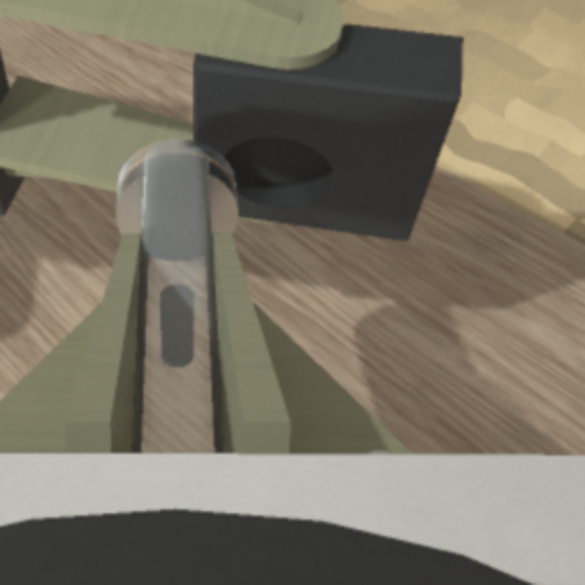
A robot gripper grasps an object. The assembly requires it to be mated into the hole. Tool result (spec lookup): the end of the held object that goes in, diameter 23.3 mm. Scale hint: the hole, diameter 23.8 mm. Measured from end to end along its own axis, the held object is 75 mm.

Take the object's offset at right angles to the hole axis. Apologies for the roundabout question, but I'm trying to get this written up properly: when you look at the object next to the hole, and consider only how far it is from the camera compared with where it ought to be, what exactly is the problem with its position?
It's too close to the camera

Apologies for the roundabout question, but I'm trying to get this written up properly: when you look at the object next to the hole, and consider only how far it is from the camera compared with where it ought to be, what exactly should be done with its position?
Move it farther from the camera

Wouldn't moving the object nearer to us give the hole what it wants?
No

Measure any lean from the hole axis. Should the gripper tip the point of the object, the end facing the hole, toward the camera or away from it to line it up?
Toward the camera

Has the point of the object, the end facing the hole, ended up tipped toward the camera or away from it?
Away from it

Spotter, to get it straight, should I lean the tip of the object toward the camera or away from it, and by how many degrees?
Toward the camera, 16°

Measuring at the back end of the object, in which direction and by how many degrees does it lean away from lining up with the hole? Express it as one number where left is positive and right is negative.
-9°

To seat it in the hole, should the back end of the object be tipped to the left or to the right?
left

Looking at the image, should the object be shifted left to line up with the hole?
No

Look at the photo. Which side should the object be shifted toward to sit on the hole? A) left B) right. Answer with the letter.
B
